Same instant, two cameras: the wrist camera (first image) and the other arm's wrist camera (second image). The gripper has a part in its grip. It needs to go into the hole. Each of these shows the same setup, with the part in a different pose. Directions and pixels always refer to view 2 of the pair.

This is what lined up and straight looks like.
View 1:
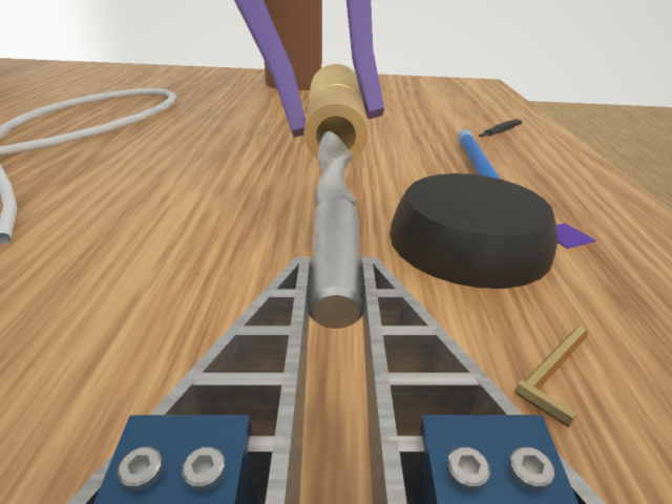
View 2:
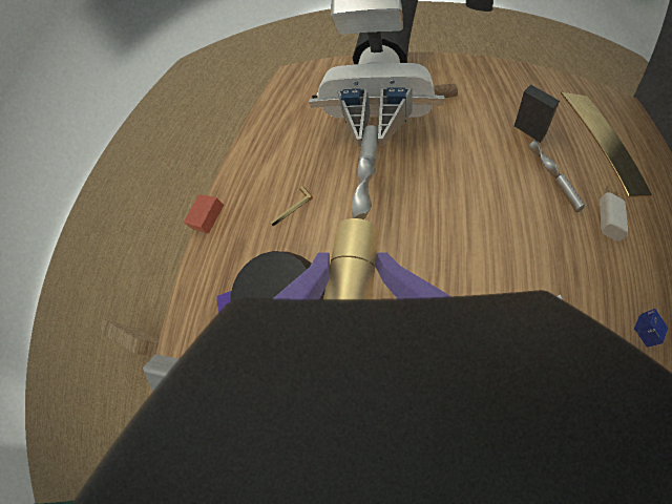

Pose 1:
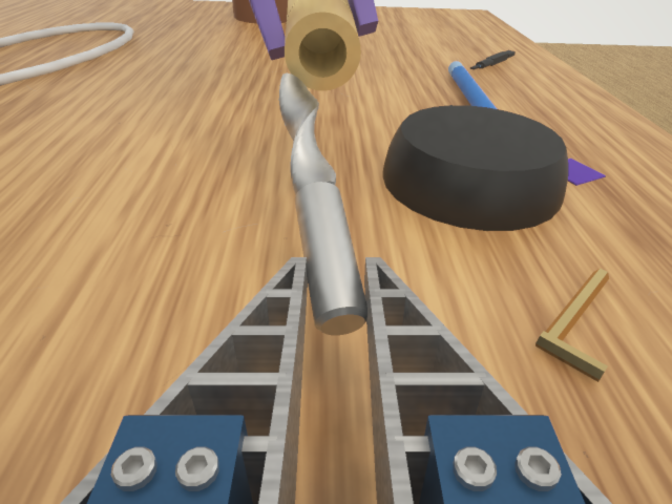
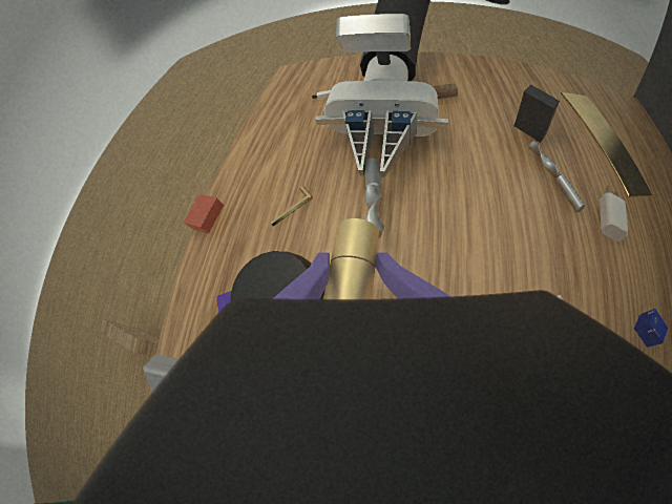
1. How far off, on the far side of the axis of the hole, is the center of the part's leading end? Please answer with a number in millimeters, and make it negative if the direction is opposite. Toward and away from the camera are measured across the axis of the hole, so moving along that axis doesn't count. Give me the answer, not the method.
8.4
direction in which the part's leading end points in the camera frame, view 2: [-0.08, 0.76, -0.65]

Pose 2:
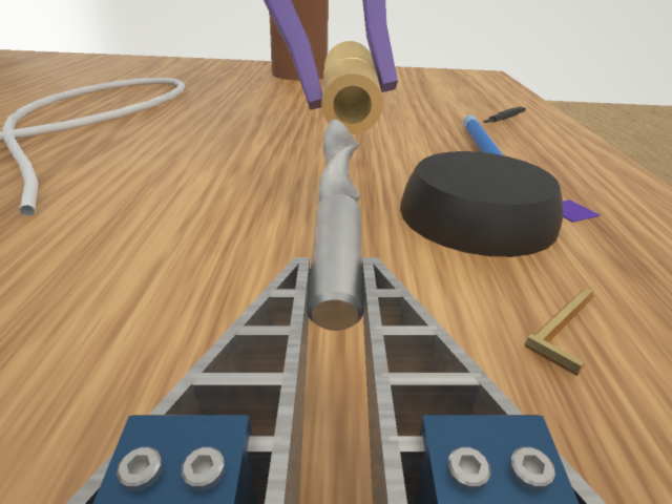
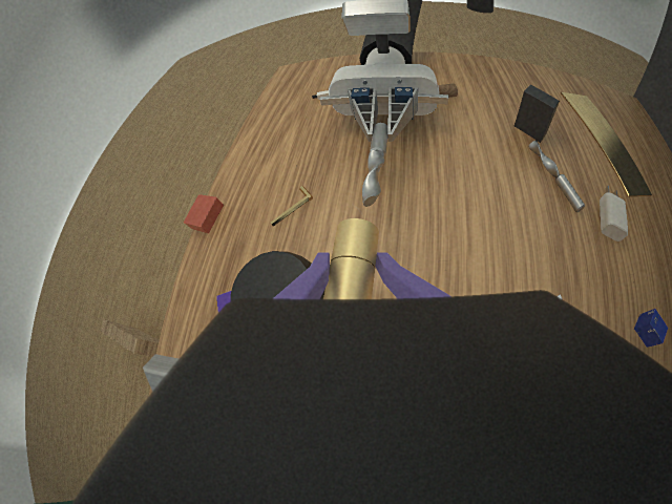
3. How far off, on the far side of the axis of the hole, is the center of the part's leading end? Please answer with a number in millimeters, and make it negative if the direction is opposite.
1.2
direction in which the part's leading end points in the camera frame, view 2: [-0.20, 0.84, -0.50]

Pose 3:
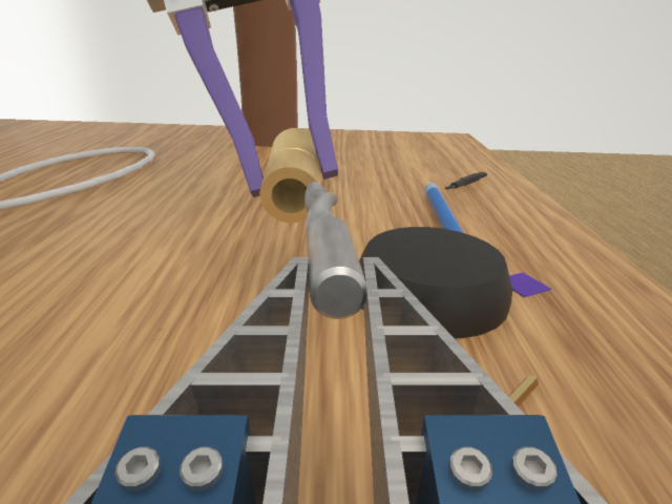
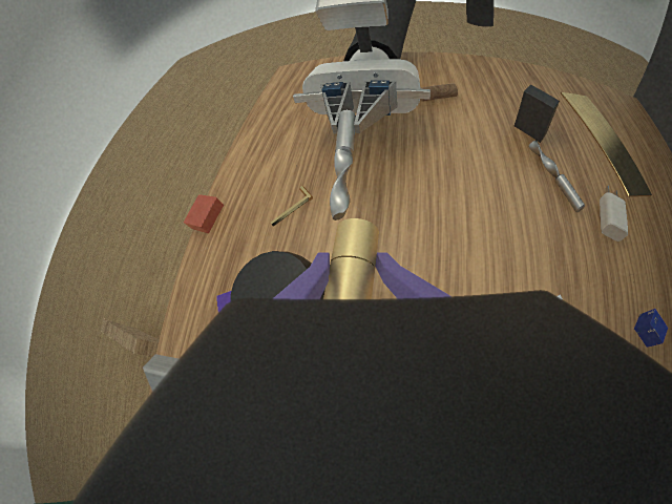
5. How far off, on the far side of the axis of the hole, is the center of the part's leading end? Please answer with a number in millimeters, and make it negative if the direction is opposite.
-0.6
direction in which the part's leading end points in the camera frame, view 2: [-0.08, 0.95, -0.31]

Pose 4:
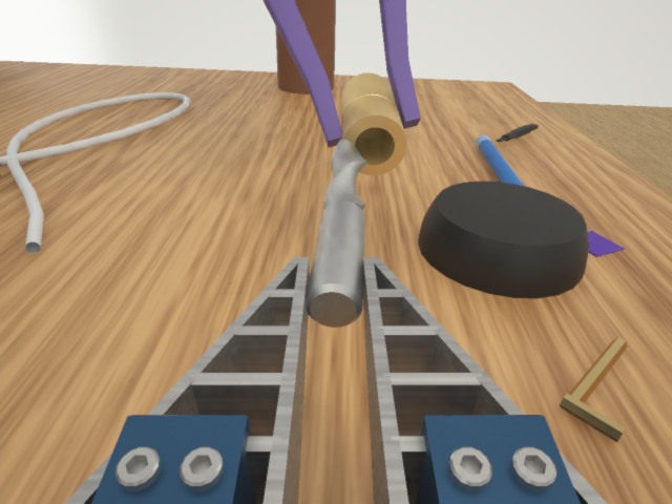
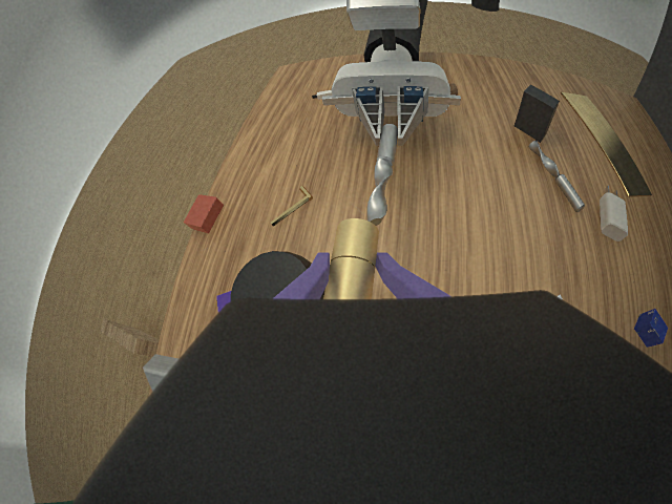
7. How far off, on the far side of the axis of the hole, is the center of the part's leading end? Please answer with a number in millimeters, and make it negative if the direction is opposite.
-1.7
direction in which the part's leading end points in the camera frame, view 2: [-0.22, 0.89, -0.40]

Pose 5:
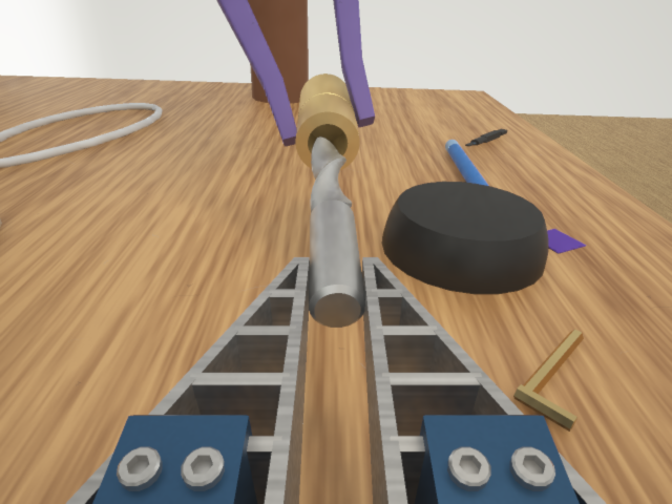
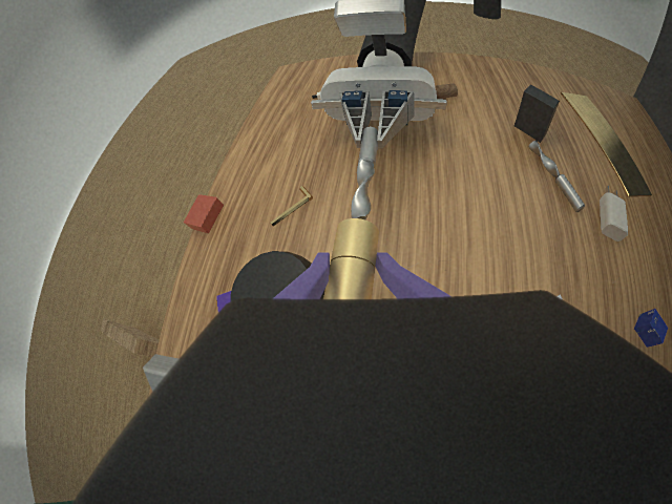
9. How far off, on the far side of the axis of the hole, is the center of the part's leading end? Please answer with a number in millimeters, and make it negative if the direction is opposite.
0.0
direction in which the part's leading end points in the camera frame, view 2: [-0.16, 0.88, -0.45]
